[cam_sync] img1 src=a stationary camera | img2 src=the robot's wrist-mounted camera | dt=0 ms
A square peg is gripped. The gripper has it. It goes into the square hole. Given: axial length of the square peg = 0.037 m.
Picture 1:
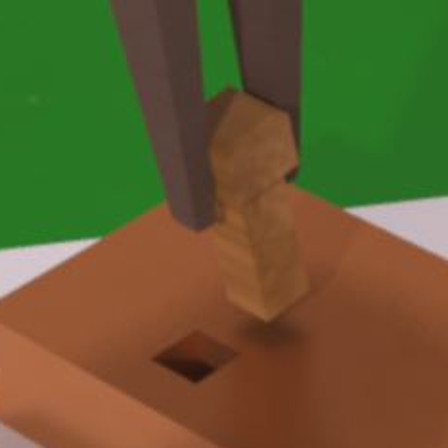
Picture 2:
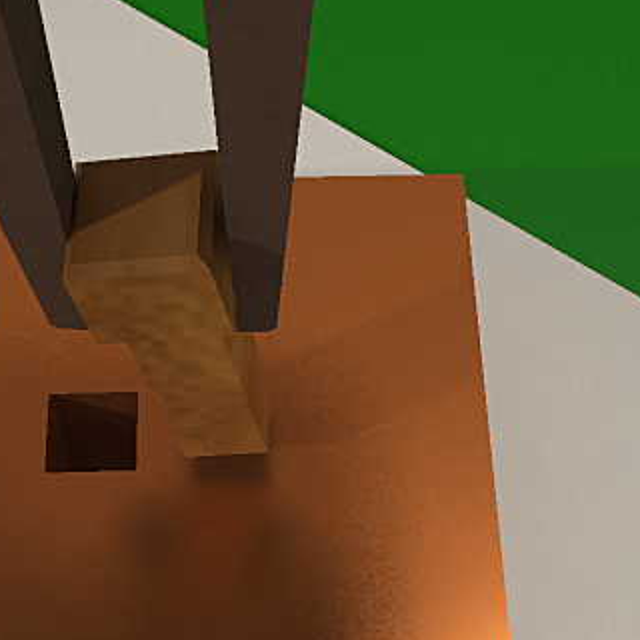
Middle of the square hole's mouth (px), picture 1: (196, 356)
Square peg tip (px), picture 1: (268, 295)
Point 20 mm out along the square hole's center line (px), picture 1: (186, 252)
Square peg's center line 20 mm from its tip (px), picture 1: (246, 200)
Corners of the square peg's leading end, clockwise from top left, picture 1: (228, 299), (269, 268), (309, 290), (267, 322)
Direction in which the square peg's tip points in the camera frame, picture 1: [0.13, 0.70, 0.70]
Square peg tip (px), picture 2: (228, 418)
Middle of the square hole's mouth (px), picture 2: (92, 431)
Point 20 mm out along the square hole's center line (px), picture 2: (60, 334)
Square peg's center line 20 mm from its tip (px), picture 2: (185, 317)
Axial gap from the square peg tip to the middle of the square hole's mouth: 3.7 mm
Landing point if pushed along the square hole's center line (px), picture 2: (230, 434)
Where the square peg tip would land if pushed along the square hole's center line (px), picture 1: (270, 313)
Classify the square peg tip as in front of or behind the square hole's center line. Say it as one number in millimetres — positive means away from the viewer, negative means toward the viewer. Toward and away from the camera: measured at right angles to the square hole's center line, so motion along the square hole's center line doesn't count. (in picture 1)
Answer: 10.2
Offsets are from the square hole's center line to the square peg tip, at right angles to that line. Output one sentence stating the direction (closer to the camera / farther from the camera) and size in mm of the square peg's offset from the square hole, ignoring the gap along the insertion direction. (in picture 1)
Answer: The square peg is 10.2 mm farther from the camera.
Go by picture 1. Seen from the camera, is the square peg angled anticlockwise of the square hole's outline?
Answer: No
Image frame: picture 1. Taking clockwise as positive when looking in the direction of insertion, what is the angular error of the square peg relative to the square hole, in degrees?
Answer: 3°
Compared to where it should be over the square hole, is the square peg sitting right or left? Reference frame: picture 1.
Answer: right
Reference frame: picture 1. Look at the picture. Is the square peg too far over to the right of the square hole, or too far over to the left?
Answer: right
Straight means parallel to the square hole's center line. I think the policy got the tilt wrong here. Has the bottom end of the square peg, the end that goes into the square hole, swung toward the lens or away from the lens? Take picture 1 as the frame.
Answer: away
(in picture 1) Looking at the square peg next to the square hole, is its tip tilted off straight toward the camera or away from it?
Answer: Its tip is tilted off away from the camera.
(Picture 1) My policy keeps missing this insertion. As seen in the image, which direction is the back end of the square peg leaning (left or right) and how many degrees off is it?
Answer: Left, 7 degrees
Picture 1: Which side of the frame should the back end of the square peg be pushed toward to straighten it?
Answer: Right
